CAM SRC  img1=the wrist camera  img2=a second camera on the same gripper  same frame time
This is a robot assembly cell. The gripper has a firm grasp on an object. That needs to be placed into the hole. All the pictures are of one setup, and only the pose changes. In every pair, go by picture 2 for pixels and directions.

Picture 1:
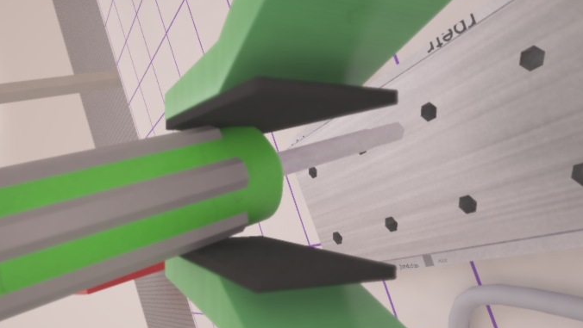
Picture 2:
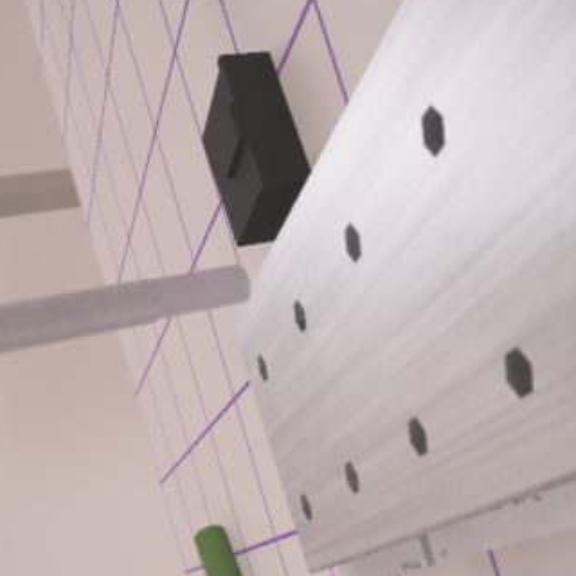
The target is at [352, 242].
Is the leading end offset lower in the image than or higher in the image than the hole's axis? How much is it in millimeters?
2.2 mm lower

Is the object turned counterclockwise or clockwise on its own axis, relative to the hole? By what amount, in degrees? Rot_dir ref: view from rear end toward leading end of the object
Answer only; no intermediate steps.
14° clockwise

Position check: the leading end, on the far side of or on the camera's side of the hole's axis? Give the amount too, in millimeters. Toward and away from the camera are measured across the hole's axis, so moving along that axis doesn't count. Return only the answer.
2.7 mm to the camera's side
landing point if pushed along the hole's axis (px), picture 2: [365, 260]

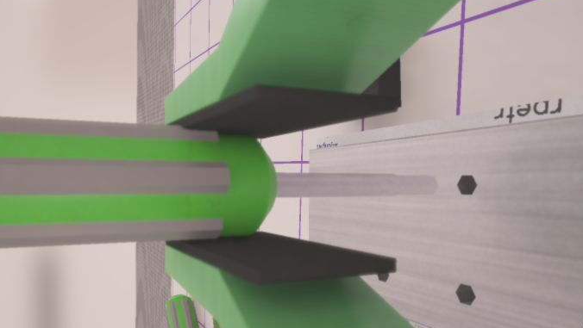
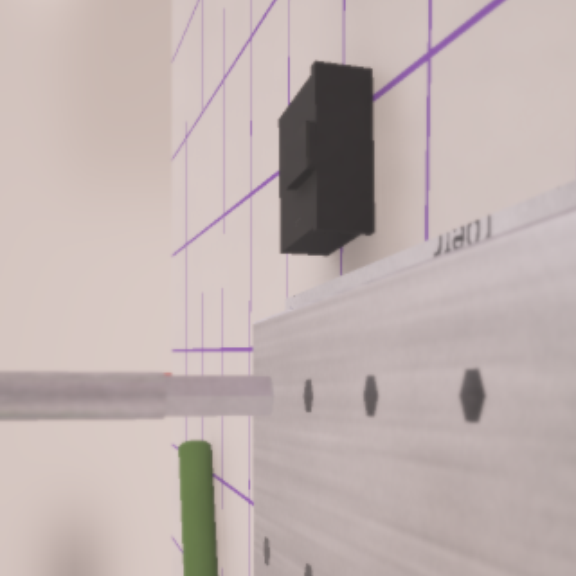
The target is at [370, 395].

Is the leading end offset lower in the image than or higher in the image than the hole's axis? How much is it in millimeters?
0.0 mm

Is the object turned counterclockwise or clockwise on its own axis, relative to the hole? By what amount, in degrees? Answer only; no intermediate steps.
0°

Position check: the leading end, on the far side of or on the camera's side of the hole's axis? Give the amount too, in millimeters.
0.0 mm
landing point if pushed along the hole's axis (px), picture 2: [370, 395]

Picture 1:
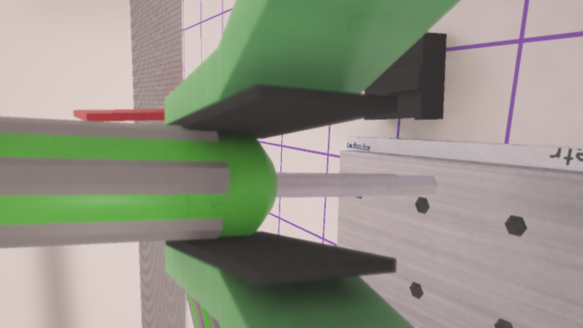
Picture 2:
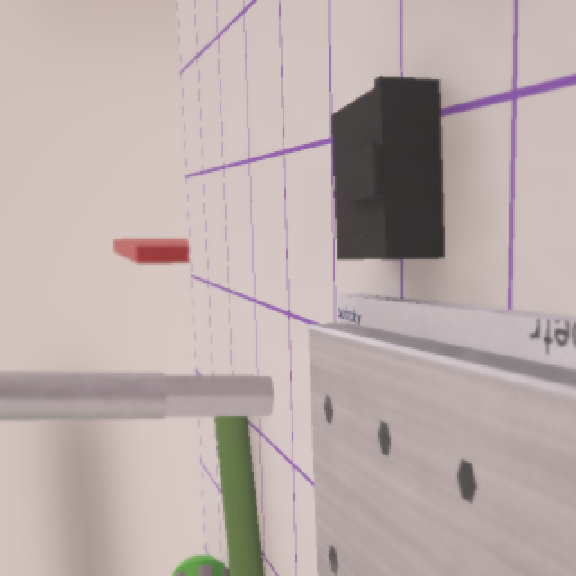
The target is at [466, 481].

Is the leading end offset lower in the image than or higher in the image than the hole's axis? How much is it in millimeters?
10.2 mm higher

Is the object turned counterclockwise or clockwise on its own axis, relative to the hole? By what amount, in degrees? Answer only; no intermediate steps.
8° counterclockwise

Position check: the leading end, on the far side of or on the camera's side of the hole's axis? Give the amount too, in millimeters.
3.8 mm to the far side
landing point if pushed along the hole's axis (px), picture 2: [442, 383]

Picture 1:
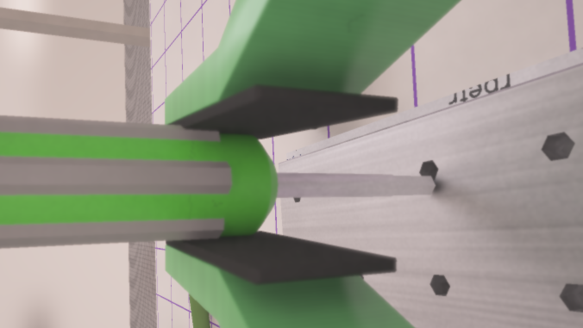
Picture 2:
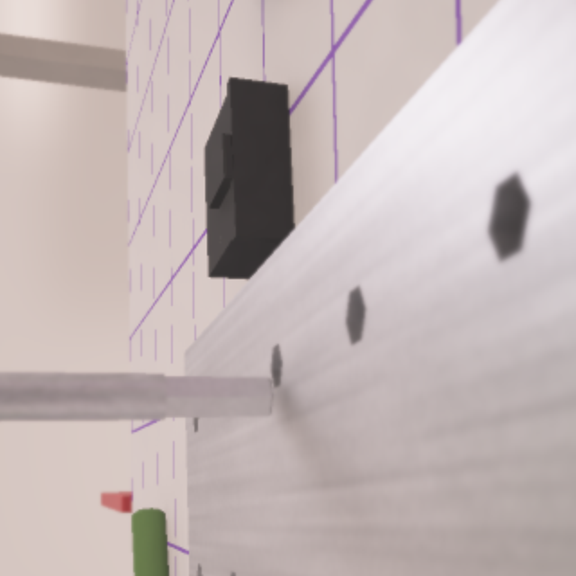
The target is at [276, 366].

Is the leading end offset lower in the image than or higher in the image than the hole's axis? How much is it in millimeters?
3.0 mm lower

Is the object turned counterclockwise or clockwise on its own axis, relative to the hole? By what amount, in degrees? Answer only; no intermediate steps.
7° clockwise

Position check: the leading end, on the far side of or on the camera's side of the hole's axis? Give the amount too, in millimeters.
0.5 mm to the camera's side
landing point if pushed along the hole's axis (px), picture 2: [277, 397]
